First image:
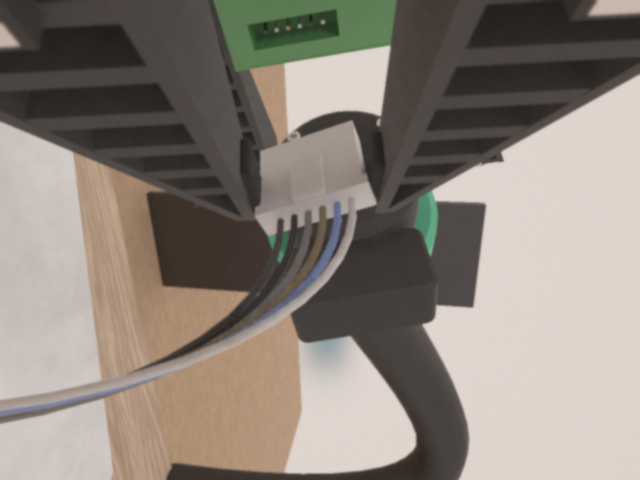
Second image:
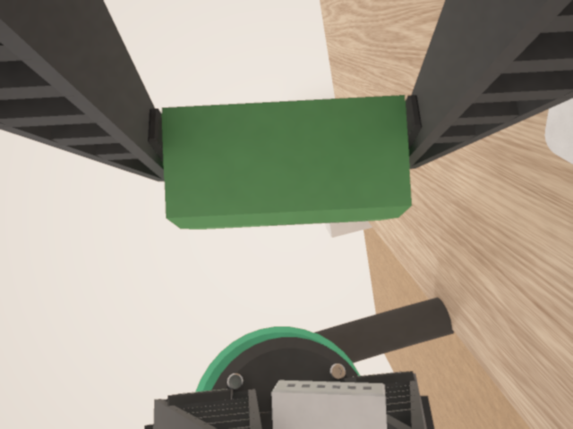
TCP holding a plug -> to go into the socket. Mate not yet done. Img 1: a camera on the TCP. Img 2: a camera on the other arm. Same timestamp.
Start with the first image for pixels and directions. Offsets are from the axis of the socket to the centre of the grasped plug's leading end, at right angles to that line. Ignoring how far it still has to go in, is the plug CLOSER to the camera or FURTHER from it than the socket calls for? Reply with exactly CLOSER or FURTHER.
FURTHER
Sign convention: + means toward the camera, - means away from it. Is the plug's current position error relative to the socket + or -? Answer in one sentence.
The error is -.
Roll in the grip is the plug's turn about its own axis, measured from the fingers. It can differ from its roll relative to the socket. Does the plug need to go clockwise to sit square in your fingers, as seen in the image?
Yes
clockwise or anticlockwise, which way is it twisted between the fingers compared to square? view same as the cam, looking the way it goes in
anticlockwise
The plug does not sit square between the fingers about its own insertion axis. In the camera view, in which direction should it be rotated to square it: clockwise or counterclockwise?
Clockwise
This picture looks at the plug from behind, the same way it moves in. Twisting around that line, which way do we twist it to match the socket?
Clockwise.
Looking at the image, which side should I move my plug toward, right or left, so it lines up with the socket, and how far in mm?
Left, 1.8 mm
